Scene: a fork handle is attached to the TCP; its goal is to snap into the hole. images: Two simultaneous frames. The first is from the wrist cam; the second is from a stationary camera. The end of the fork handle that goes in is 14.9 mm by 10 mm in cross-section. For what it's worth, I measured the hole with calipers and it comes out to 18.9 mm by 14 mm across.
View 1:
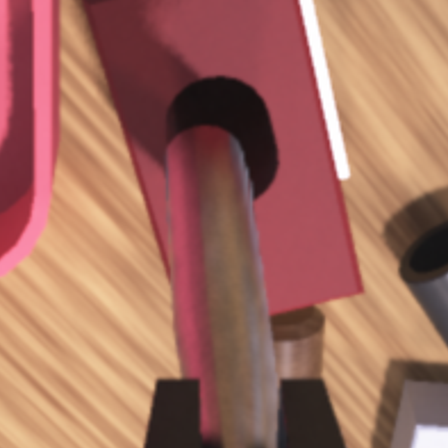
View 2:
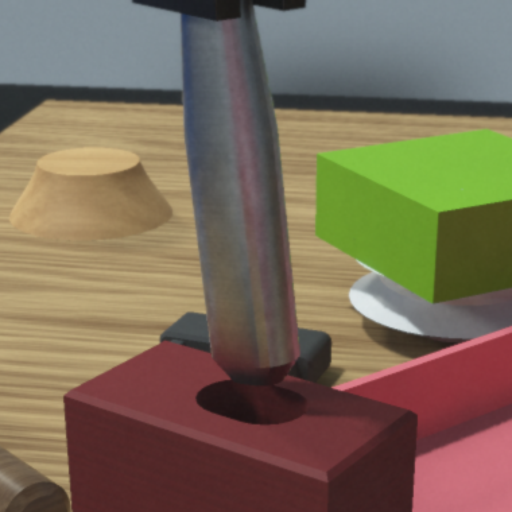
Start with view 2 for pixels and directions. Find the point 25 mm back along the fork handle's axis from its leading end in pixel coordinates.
(241, 225)

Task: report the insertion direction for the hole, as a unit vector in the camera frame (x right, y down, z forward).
[0.01, 0.90, 0.45]

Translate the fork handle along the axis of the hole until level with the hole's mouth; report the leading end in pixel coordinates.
(258, 395)

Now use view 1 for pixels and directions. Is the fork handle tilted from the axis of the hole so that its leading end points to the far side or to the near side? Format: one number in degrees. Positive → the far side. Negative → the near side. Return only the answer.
-7

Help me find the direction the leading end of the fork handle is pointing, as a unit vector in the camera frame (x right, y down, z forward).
[-0.03, -0.67, 0.74]

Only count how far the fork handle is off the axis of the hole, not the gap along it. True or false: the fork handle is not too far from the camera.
False

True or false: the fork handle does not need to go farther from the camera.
True

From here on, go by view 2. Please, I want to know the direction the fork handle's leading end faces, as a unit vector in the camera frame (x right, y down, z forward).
[0.11, 0.92, 0.37]

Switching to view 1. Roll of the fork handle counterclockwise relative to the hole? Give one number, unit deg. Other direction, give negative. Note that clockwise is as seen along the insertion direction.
1

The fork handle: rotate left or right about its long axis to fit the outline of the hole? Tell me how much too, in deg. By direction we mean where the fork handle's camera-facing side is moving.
1 degree right

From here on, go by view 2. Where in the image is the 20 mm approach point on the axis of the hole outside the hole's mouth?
(251, 283)

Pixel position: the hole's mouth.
(251, 401)

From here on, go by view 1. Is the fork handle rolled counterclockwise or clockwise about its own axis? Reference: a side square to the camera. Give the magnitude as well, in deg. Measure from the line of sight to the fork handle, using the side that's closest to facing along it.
10 degrees counterclockwise

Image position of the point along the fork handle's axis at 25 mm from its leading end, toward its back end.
(217, 273)

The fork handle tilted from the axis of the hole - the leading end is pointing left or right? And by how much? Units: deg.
1 degree left

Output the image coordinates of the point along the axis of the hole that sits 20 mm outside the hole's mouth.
(227, 212)

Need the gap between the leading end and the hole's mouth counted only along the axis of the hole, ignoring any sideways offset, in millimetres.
3.1

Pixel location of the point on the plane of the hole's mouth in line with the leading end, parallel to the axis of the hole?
(206, 150)

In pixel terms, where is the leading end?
(207, 159)

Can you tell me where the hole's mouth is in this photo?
(222, 144)

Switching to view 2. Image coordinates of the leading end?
(258, 378)

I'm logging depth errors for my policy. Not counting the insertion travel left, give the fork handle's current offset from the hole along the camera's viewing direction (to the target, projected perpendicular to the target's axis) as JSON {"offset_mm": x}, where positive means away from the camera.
{"offset_mm": 2.0}
